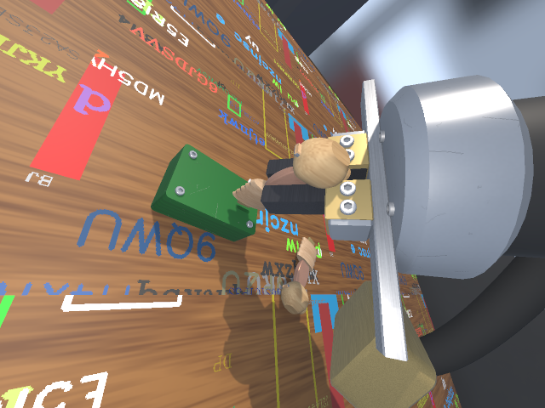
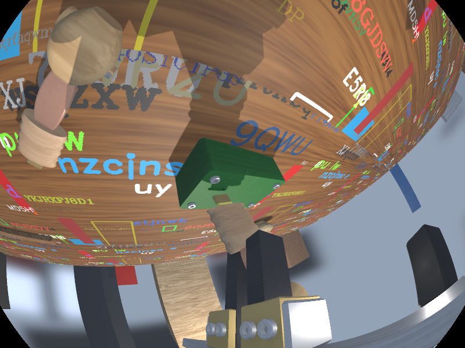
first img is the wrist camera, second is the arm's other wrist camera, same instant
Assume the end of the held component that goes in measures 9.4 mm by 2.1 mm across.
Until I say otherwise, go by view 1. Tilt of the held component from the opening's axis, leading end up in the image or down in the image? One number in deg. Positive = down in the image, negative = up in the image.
-1

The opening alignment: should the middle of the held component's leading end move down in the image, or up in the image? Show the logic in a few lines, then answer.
Leading end at [243, 204], opening at [243, 209]
Gap along the axis ≈ 2.5 mm
Pushed straight in, it lands at [240, 205]
Its miss has a component of 4.7 px up in the image
Scale that way ≈ 1.61 px/mm
Offset = 4.7 / 1.61 = 2.9 mm
Answer: down

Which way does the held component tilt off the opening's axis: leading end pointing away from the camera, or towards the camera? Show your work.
If it were straight, the held component would be seen about 46° from end-on
It's seen about 35° from end-on
Its rear end leans 46 - 35 = 11° towards the camera, so its leading end points away from the camera
Answer: away

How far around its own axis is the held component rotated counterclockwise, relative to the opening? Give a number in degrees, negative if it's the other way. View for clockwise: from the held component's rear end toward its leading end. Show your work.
Across its leading end, its midline runs from [237, 201] to [249, 206]
Matched to the opening, that would run from [237, 201] to [249, 206]
So it's rolled about 0°
Answer: 0
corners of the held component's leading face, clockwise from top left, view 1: [237, 199], [249, 205], [249, 208], [236, 202]
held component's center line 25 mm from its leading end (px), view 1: [268, 191]
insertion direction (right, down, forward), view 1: [-0.72, 0.34, 0.60]
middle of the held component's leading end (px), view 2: [219, 195]
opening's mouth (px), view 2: [216, 189]
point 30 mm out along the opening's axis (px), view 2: [235, 249]
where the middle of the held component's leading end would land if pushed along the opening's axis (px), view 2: [218, 191]

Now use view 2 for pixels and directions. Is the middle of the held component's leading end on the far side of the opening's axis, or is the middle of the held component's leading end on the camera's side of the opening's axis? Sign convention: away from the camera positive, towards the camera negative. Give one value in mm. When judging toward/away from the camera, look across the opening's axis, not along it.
+2.8

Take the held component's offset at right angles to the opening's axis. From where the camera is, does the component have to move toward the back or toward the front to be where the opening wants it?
front

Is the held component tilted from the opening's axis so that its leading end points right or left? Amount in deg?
11 degrees left
